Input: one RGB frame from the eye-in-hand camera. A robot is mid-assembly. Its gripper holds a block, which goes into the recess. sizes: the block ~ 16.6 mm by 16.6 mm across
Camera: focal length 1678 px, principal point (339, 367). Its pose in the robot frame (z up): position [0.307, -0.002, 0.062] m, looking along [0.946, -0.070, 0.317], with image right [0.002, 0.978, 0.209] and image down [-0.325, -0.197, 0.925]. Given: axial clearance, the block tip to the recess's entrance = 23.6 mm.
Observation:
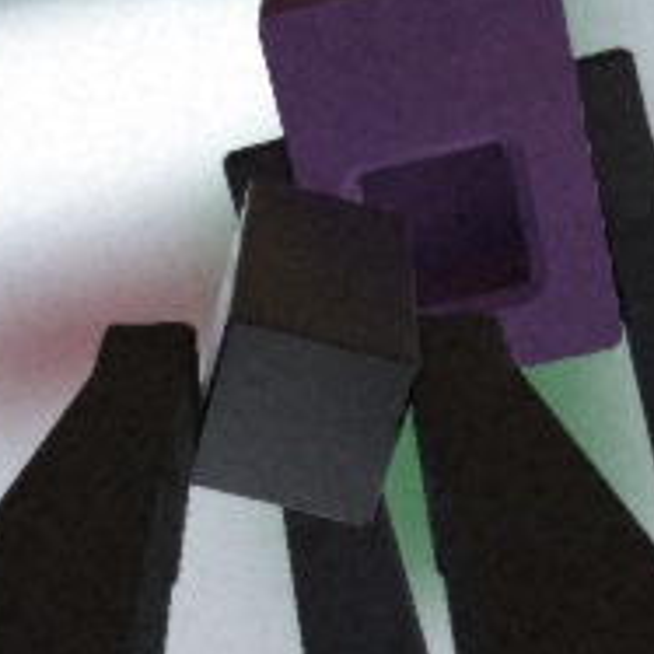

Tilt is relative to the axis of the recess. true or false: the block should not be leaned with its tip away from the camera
false
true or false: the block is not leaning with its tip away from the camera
true
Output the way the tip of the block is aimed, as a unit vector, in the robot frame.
[0.99, 0.03, -0.11]
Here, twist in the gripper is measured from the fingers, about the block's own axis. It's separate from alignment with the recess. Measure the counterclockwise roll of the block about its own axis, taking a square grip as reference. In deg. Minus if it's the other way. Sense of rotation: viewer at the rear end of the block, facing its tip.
-16
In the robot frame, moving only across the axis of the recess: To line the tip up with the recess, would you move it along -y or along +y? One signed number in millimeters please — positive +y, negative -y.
14.3
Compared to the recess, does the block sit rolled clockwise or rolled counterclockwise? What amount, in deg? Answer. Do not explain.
Clockwise, 29°
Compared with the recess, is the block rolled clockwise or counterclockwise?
Clockwise
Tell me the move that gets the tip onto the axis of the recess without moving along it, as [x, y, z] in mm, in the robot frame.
[0.7, 14.3, 7.8]
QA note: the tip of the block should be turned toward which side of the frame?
Left
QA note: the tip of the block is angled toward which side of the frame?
Right
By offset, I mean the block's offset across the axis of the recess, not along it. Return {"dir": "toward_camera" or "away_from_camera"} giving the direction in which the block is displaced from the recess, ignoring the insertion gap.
{"dir": "toward_camera"}
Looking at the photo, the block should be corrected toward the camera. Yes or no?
No
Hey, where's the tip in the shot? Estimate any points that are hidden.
(311, 268)
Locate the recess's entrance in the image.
(445, 234)
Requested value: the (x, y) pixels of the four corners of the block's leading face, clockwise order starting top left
(255, 179), (405, 218), (363, 352), (219, 316)
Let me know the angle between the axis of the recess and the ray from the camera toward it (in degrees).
20°
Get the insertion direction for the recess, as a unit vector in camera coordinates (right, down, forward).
[-0.02, -0.40, 0.92]
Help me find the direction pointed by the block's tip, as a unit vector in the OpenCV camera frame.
[0.01, -0.44, 0.90]
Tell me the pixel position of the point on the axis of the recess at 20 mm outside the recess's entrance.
(459, 297)
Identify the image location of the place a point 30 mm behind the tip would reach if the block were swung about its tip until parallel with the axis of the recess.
(311, 389)
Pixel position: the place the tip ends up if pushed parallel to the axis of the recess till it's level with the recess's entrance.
(311, 196)
